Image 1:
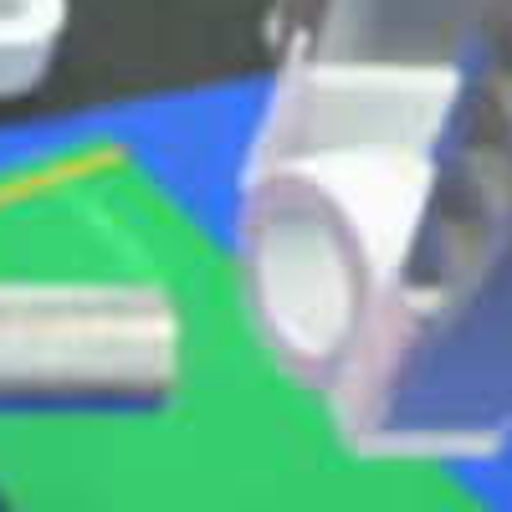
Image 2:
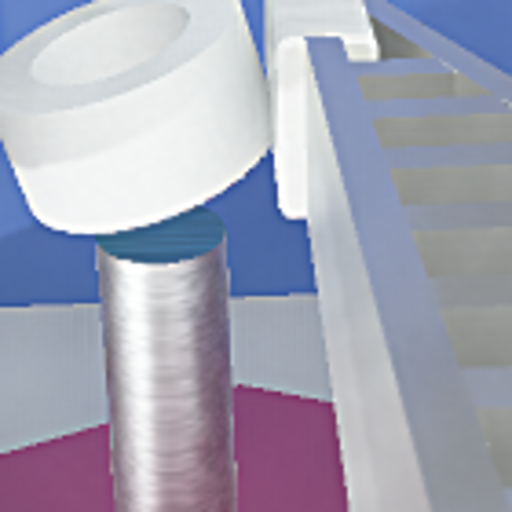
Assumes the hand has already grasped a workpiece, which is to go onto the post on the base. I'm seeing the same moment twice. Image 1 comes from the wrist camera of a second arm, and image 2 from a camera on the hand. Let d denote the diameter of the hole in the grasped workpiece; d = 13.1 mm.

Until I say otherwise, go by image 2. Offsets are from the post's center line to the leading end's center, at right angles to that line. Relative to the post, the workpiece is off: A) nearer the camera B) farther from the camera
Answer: A
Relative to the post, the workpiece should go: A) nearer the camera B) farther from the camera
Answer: B
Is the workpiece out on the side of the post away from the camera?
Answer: No
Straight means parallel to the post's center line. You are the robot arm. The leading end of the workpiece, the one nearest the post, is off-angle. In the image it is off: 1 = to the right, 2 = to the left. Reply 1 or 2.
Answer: 1
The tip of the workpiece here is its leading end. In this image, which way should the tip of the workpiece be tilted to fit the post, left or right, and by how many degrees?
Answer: Left, 16 degrees
